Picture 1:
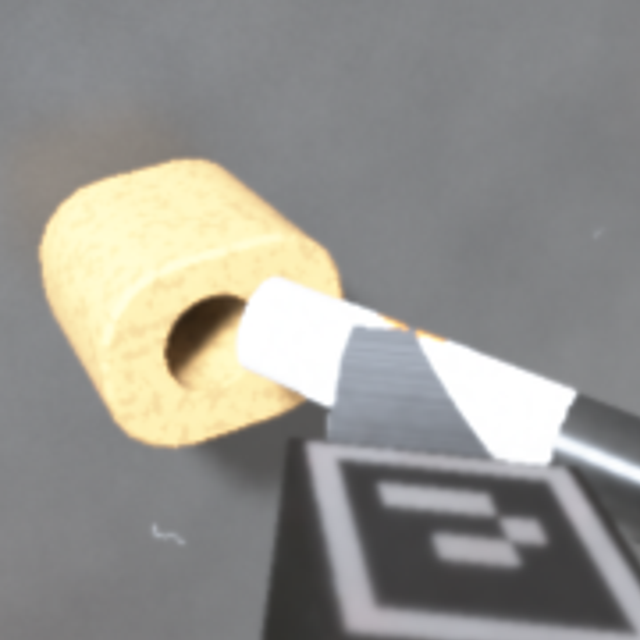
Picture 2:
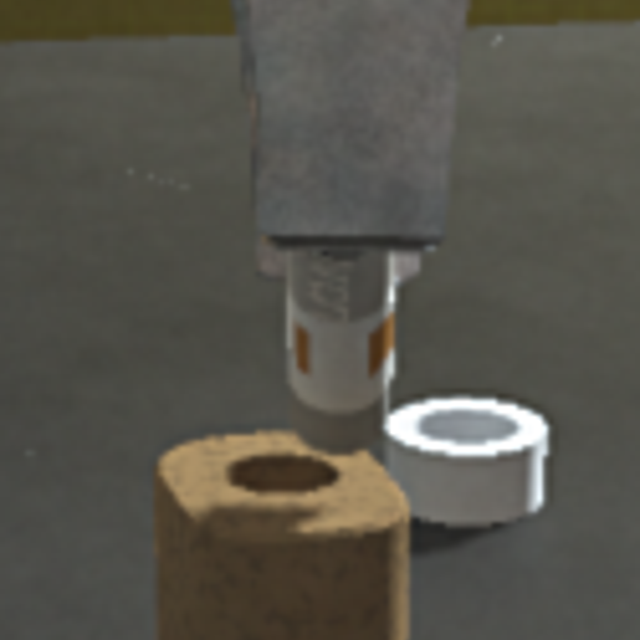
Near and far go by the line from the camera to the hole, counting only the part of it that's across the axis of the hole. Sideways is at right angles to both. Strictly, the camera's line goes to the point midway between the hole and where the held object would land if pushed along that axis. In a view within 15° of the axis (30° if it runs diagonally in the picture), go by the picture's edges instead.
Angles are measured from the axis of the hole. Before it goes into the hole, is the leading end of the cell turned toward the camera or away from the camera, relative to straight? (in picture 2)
away

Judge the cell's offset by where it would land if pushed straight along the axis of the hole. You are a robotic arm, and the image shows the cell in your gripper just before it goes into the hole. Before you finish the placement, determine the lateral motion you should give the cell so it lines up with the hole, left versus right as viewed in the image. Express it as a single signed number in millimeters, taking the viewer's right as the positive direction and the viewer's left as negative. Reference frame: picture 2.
-6.1 mm

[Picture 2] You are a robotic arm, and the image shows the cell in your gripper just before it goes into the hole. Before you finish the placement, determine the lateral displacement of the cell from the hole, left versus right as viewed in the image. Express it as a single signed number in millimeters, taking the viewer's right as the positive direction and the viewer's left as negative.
+6.1 mm

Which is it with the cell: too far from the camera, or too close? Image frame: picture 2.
Too close to the camera, 1.6 mm.
